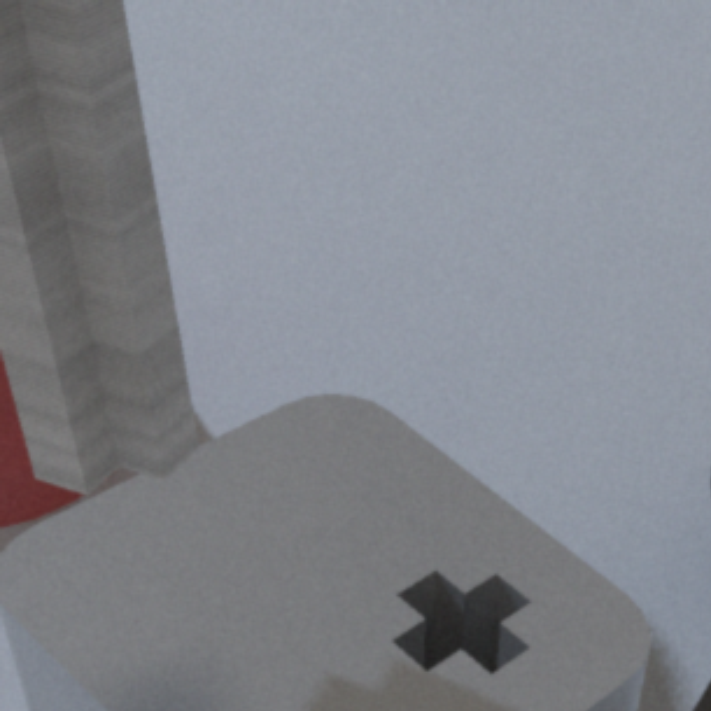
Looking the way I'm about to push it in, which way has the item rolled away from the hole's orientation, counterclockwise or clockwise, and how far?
Counterclockwise, 21°.
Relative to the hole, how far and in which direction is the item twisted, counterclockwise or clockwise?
It's twisted 21° counterclockwise.
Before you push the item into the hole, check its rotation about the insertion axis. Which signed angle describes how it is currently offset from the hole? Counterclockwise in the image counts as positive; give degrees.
+21°
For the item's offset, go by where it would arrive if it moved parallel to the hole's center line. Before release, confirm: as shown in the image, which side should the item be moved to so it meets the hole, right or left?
Right
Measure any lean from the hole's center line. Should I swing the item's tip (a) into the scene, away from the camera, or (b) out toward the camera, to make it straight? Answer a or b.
a
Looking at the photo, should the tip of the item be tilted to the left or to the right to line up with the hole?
To the left.
